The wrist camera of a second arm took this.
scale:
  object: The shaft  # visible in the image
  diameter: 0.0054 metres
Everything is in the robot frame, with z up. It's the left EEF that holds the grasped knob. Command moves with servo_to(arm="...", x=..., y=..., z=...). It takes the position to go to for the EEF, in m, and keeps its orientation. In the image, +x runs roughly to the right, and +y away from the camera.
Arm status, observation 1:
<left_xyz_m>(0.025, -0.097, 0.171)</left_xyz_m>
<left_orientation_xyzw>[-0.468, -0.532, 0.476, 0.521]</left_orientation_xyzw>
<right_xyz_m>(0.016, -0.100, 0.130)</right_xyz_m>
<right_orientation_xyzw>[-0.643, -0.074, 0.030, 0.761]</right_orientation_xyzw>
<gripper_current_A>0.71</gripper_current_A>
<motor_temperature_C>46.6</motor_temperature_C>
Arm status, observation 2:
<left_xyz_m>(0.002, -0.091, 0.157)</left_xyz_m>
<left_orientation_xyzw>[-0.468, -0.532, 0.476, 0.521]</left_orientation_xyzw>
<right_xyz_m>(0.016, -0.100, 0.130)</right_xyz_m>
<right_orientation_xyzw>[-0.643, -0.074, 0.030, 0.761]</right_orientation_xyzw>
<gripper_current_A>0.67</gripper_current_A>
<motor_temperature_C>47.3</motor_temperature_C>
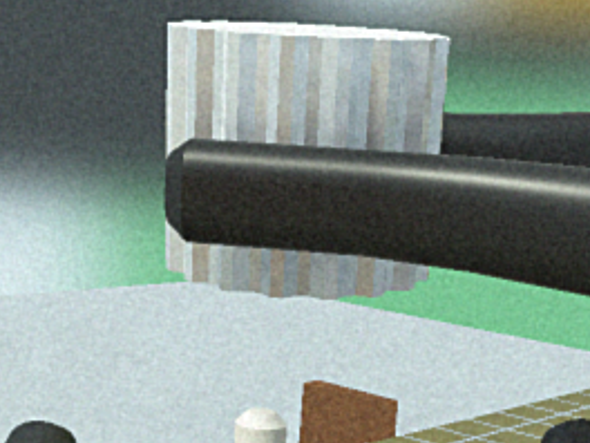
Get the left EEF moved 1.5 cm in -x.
servo_to(arm="left", x=-0.013, y=-0.091, z=0.157)
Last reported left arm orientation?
[-0.468, -0.532, 0.476, 0.521]
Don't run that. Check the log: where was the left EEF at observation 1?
(0.025, -0.097, 0.171)
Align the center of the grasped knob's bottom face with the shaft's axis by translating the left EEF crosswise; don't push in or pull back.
servo_to(arm="left", x=0.001, y=-0.098, z=0.157)
